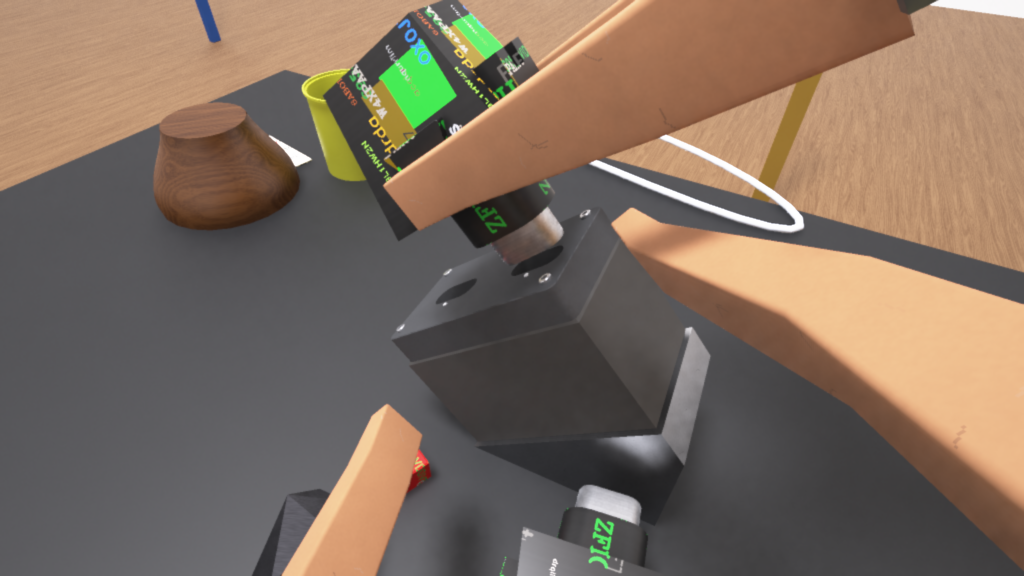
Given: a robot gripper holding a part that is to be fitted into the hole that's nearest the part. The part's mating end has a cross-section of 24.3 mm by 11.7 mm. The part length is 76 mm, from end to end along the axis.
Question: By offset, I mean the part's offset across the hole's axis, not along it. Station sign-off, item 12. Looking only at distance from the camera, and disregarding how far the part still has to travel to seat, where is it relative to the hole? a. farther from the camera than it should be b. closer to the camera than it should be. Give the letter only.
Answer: b
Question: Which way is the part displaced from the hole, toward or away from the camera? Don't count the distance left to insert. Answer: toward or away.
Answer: toward
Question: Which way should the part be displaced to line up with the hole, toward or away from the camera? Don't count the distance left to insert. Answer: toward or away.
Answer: away
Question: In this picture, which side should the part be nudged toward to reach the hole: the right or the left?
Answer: It should be nudged toward the left.
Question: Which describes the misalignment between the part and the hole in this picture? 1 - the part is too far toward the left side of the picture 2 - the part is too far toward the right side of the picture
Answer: 2
